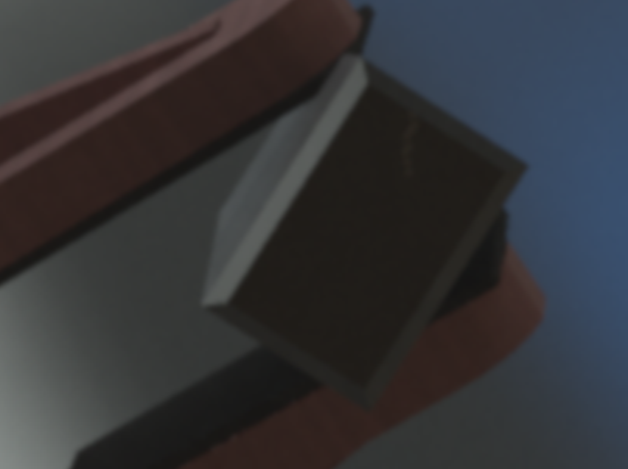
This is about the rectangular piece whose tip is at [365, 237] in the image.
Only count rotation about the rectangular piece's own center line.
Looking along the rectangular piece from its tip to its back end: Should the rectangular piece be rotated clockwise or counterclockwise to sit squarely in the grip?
clockwise
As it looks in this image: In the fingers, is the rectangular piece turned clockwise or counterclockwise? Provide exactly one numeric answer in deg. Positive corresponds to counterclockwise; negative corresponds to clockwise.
+23
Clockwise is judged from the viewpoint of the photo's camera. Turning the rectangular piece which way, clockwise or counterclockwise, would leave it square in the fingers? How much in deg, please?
clockwise, 23°
